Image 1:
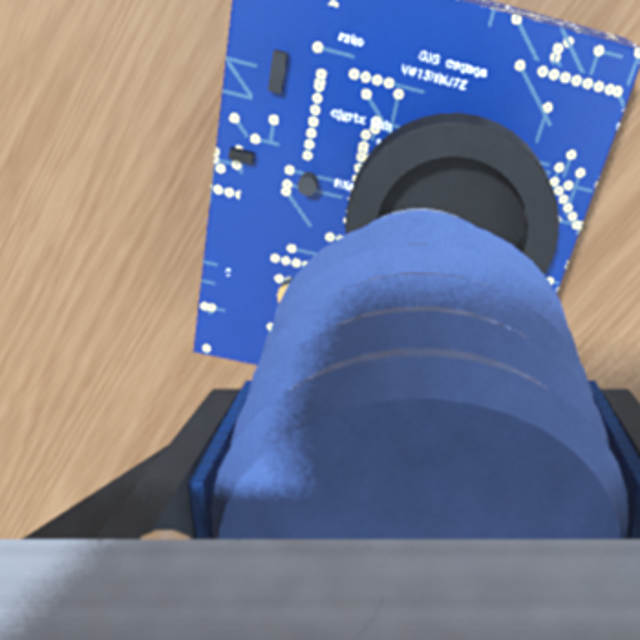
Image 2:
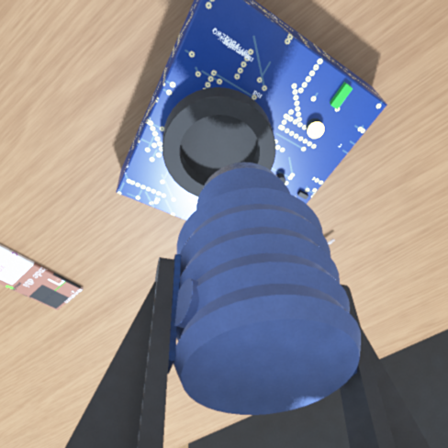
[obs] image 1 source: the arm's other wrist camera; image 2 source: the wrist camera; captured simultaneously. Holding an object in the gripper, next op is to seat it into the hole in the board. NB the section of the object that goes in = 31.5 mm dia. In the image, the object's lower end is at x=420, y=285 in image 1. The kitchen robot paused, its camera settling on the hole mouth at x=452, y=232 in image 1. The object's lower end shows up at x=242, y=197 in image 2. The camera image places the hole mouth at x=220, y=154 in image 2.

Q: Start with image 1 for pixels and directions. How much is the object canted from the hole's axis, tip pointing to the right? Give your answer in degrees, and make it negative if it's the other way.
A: 0
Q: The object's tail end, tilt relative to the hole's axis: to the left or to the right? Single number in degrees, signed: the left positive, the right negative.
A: 0
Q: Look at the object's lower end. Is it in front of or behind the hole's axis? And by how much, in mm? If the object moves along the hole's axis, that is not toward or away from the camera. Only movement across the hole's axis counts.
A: In front, 0.6 mm
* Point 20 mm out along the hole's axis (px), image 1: x=455, y=267
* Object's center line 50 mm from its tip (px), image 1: x=419, y=434
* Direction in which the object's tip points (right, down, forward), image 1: [0.00, -0.52, 0.85]
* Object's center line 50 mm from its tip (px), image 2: x=258, y=297
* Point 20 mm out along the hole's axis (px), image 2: x=223, y=180
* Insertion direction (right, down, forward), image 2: [-0.12, -0.71, 0.69]
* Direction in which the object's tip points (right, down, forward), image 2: [-0.12, -0.71, 0.69]
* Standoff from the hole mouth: 29.1 mm
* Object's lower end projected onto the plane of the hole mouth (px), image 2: x=236, y=158
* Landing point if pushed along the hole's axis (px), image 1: x=420, y=231
